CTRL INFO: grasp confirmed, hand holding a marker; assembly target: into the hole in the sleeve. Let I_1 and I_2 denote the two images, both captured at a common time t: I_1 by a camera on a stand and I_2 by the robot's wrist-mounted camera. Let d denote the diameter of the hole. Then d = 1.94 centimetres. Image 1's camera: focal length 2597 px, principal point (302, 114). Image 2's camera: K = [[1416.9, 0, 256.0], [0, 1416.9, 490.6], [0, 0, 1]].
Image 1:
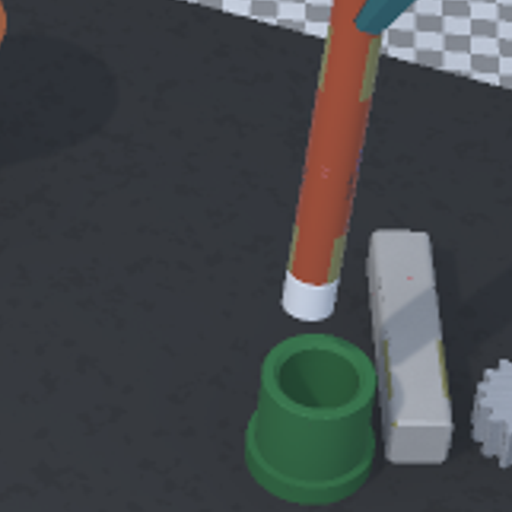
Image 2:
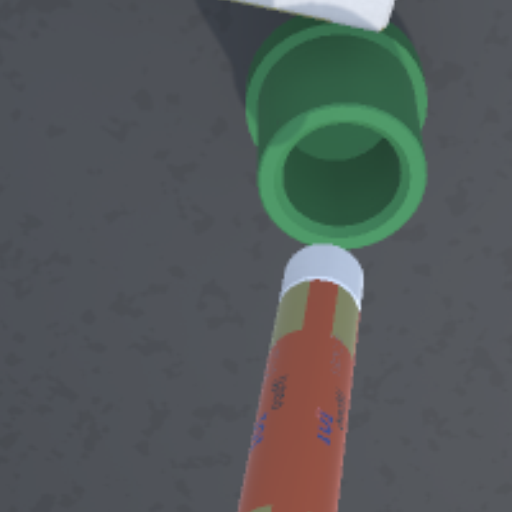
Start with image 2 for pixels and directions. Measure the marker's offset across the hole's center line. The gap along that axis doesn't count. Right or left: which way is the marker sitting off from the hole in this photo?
left
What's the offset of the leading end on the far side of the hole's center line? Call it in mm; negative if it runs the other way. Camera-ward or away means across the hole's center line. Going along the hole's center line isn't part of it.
3.7
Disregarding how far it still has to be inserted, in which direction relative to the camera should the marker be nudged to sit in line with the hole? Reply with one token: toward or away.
toward
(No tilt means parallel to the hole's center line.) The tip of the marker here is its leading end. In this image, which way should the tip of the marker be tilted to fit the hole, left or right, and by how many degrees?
Left, 6 degrees
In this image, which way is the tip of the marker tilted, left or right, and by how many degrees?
Right, 6 degrees
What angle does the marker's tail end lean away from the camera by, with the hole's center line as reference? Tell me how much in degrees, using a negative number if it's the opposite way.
-5
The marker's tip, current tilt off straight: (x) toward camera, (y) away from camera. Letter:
y
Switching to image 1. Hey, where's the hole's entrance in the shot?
(319, 374)
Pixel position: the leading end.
(307, 307)
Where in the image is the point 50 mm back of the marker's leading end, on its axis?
(337, 132)
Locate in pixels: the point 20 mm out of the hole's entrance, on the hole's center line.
(327, 316)
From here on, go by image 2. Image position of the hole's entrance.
(342, 180)
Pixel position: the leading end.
(324, 275)
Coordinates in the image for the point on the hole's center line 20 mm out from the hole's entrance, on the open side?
(347, 252)
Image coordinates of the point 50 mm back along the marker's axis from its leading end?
(292, 480)
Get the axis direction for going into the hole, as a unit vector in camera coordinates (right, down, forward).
[0.00, -0.70, 0.71]
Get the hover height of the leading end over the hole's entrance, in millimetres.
20.2 mm
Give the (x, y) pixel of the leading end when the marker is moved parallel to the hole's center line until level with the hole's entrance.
(320, 202)
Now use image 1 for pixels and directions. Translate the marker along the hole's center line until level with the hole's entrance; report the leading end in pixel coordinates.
(299, 366)
